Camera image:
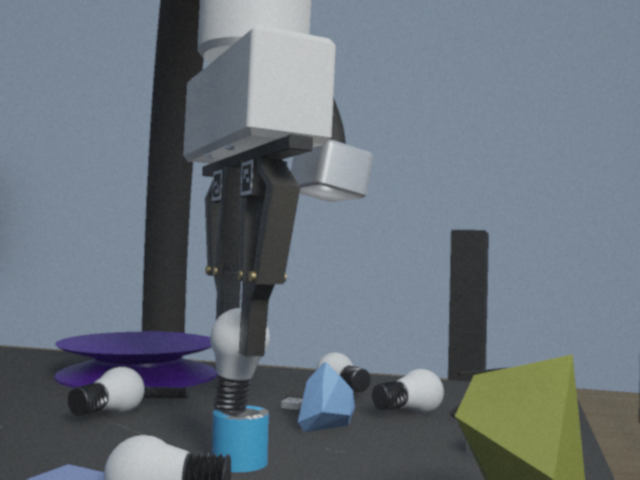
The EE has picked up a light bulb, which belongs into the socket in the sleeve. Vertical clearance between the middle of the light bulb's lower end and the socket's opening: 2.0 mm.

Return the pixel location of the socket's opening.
(240, 412)
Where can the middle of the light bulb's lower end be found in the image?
(229, 408)
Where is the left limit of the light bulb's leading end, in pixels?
(213, 407)
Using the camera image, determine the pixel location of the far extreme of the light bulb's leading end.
(230, 403)
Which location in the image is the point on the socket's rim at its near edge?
(241, 417)
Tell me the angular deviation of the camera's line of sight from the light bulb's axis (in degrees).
72°
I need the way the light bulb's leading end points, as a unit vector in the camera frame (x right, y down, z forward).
[-0.15, 0.99, 0.05]
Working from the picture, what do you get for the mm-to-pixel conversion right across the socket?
2.1
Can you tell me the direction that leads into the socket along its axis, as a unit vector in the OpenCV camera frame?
[-0.02, 1.00, -0.01]
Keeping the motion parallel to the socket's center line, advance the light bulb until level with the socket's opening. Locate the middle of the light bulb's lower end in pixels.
(229, 412)
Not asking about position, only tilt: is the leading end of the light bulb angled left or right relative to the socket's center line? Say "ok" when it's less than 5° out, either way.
Left
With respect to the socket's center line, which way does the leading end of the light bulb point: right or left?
Left
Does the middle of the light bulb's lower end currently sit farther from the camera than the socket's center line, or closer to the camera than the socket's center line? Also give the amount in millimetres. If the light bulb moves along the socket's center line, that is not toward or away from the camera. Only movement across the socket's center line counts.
Closer, 0.9 mm
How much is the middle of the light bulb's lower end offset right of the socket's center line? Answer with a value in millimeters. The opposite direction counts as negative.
-5.5
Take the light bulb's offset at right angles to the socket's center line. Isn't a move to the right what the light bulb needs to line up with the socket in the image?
Yes
